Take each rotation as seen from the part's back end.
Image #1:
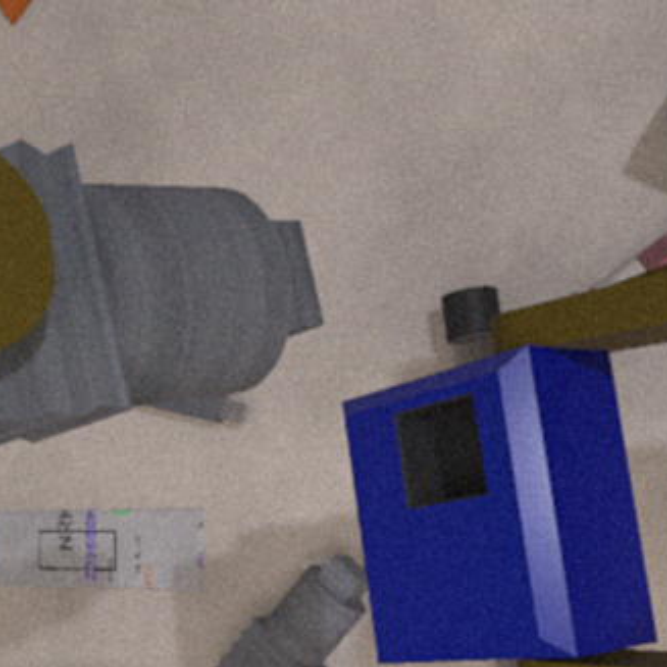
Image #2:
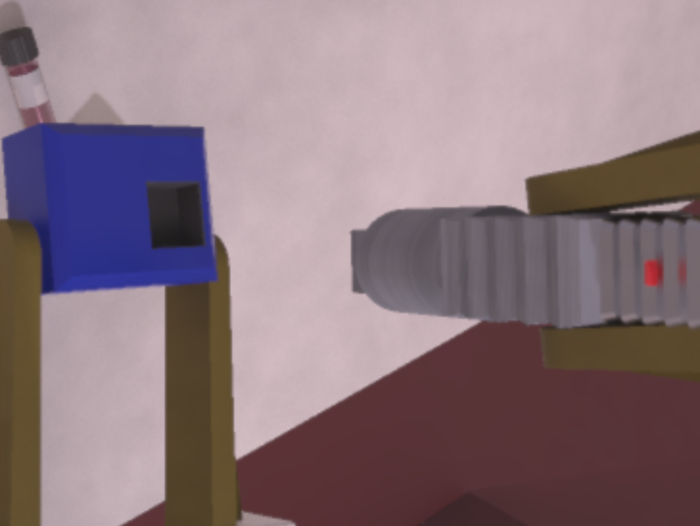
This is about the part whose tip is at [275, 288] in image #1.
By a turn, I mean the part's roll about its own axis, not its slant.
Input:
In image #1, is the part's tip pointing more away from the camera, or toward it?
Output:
away

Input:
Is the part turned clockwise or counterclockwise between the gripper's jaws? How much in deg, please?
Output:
0°
